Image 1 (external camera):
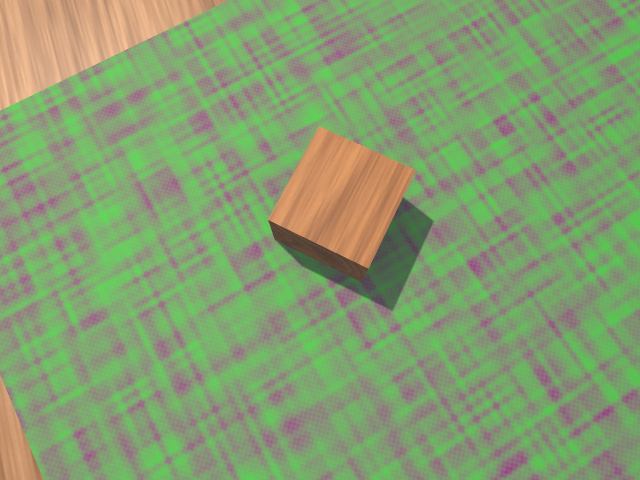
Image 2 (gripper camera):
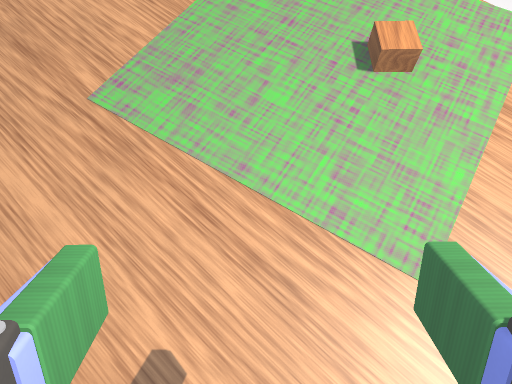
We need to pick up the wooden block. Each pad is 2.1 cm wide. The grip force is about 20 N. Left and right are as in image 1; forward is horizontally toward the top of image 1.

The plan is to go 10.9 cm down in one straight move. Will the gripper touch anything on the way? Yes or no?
No
